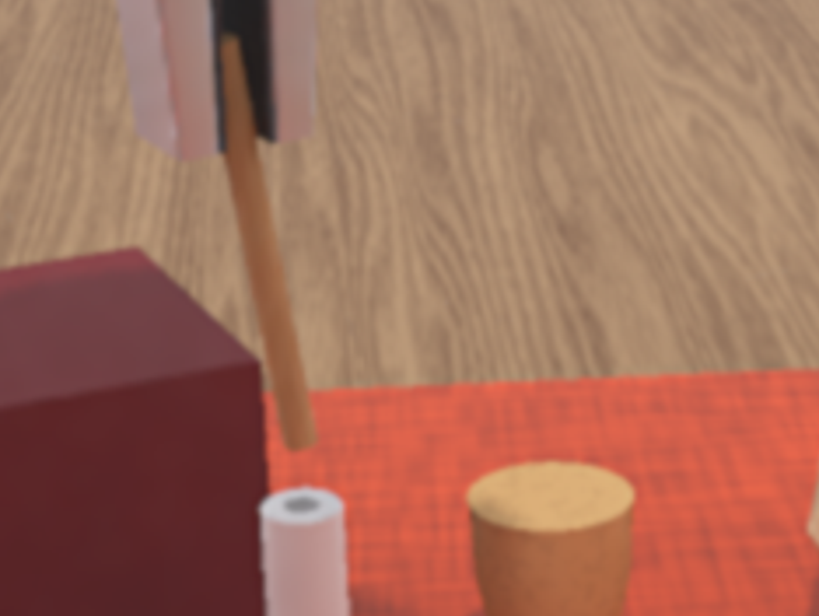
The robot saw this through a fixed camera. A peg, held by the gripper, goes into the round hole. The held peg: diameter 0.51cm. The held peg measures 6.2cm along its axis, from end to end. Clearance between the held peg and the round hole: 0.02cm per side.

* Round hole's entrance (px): (301, 504)
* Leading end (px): (300, 442)
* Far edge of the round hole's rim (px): (301, 496)
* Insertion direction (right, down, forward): [0.05, 0.96, 0.27]
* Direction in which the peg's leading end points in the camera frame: [0.17, 0.93, 0.33]
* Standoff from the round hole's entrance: 9 mm
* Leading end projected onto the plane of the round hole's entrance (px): (303, 501)
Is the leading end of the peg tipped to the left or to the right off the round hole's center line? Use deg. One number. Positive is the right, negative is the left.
8
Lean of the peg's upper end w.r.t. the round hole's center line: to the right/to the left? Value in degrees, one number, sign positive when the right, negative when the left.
-8
